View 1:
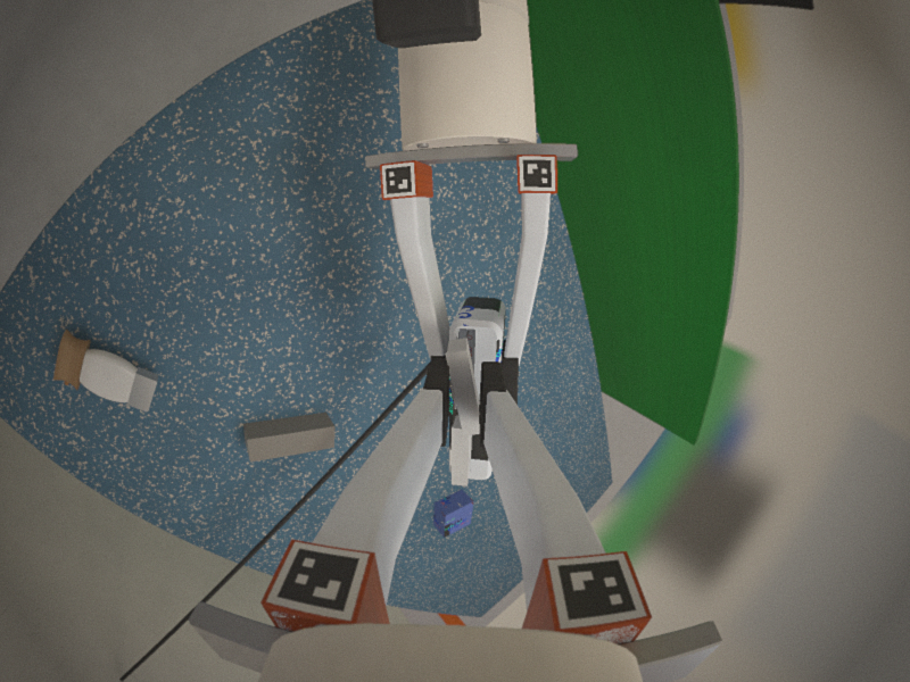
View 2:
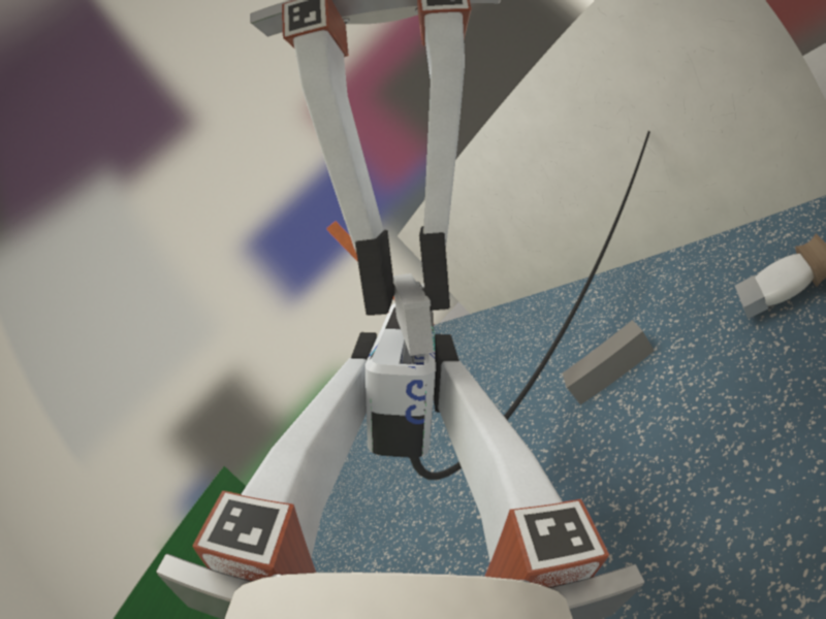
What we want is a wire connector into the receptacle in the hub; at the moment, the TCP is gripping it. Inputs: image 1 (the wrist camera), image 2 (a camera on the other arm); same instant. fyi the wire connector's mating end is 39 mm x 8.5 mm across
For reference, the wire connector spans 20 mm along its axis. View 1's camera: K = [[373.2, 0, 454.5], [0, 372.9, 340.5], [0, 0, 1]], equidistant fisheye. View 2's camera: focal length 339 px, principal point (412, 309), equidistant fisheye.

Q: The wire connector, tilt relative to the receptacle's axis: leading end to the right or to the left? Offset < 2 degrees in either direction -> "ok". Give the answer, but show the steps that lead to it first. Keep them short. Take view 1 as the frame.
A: Leading end at (465, 377)
10 mm back along its center line: (465, 385)
If it were straight, that would be at (462, 387)
The difference has a component of 2.3 px to the right
At about 2.19 px/mm, that's 2.3 / 2.19 = 1.1 mm
Its back end leans asin(1.1 / 10) = 6° that way, so its leading end points to the left
Final answer: left
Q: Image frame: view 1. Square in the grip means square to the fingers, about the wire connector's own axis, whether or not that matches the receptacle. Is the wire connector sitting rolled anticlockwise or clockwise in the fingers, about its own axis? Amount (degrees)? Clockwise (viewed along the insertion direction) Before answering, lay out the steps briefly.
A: Across its leading end, its midline runs from (456, 378) to (474, 375)
Square in the fingers, that would run from (456, 376) to (474, 377)
So it's rolled about 12° anticlockwise
Final answer: 12 degrees anticlockwise
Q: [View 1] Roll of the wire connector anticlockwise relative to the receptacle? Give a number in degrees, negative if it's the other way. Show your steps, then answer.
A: Across its leading end, its midline runs from (456, 378) to (474, 375)
Matched to the receptacle, that would run from (456, 376) to (474, 377)
So it's rolled about 12° anticlockwise
Final answer: 12
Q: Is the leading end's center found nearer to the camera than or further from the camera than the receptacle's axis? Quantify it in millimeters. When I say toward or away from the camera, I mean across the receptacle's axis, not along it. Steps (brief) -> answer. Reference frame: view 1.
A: View 1: leading end at (465, 377), receptacle at (465, 366)
View 2: leading end at (412, 333), receptacle at (414, 344)
Let g be the gap along the axis, d the offset away from view 1's camera, and s the offset to the right in view 1
s ≈ 1.7 mm
In view 1 it looks 4.8 mm out along the axis: 0.48 g + 0.88 d - 0.01 s = 4.8
In view 2 it looks 4.7 mm out along the axis: 0.94 g + 0.34 d + 0.1 s = 4.7
Solving: g = 3.5 mm, d = 3.5 mm
Final answer: 3.5 mm further
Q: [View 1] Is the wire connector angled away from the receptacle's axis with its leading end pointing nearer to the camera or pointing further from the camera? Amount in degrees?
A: 7 degrees further
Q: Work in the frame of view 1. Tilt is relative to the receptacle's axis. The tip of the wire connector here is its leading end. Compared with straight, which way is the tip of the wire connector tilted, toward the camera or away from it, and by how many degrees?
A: Away from the camera, 7°
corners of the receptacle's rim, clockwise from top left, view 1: (456, 328), (475, 329), (473, 401), (455, 399)
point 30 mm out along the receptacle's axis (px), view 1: (454, 399)
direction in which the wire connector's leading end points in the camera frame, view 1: [0.04, -0.31, 0.95]
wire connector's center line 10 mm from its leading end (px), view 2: (410, 310)
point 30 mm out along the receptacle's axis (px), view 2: (416, 270)
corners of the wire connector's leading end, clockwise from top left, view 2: (396, 318), (415, 315), (433, 352), (410, 356)
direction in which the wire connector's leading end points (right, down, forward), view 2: [0.10, 0.93, 0.34]
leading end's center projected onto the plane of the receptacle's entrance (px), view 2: (412, 341)
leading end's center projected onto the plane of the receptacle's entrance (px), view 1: (466, 373)
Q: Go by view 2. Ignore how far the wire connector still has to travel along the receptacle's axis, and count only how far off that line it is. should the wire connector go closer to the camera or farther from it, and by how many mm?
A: closer to the camera, 3.9 mm
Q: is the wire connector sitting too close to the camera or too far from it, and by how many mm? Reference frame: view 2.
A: too far from the camera, 3.9 mm
